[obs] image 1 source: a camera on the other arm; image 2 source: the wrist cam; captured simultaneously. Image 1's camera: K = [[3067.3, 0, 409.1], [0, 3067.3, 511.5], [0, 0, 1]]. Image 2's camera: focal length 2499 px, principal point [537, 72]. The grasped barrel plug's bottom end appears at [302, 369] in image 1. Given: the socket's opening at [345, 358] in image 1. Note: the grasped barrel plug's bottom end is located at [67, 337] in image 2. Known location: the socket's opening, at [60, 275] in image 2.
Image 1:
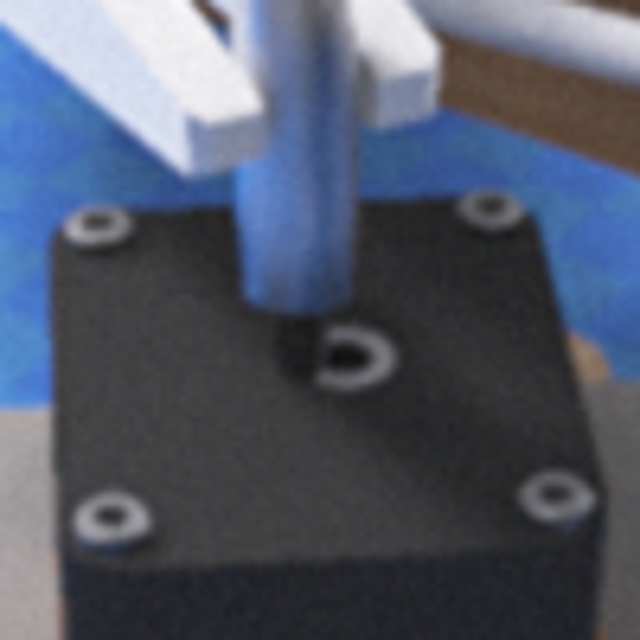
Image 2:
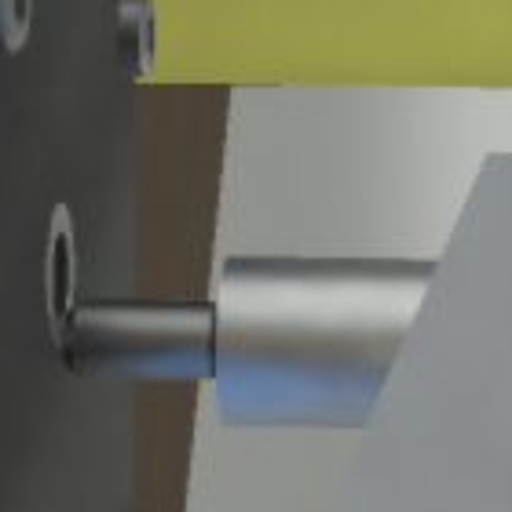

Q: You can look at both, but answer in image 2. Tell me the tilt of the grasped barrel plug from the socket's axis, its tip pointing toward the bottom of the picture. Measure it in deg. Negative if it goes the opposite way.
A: -1
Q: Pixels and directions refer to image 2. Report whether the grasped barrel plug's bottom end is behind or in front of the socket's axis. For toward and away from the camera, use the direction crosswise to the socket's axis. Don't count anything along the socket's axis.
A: behind
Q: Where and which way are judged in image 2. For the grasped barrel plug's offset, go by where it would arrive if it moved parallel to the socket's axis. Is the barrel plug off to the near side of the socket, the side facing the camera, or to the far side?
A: far
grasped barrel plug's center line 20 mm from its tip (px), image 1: [298, 203]
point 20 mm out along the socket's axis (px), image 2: [351, 275]
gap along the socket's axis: 0.2 mm
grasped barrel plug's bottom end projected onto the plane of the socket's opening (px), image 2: [64, 337]
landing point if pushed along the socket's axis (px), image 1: [302, 370]
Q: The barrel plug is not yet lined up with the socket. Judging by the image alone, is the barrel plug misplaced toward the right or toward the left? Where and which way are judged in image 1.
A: Toward the left
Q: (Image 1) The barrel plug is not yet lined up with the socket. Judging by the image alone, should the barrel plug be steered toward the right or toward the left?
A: Toward the right
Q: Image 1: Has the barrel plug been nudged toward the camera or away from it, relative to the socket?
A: Toward it
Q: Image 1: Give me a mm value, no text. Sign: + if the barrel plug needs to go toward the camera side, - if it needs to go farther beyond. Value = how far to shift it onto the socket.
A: -2.3
